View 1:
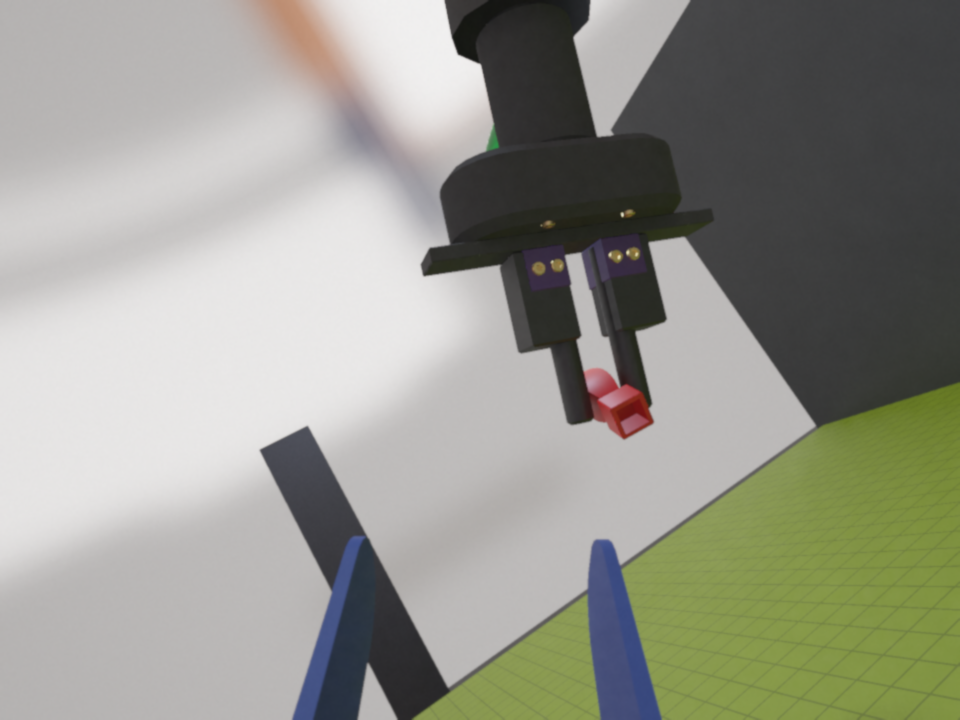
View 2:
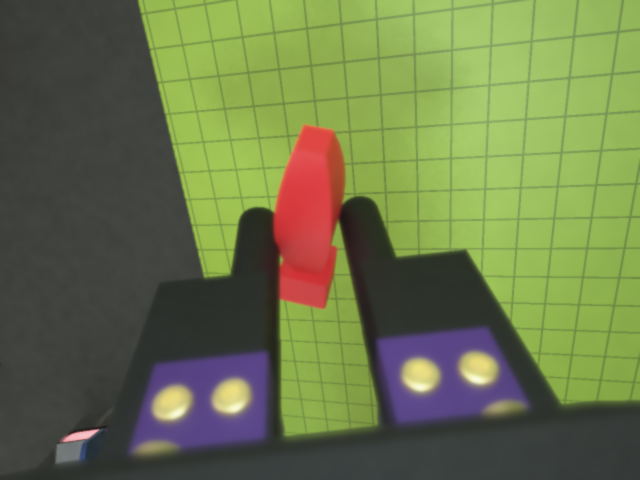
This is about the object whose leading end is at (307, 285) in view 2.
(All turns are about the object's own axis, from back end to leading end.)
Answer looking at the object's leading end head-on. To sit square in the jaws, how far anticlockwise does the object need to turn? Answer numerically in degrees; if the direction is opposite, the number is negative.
-19
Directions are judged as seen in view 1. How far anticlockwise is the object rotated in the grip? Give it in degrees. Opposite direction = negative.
19
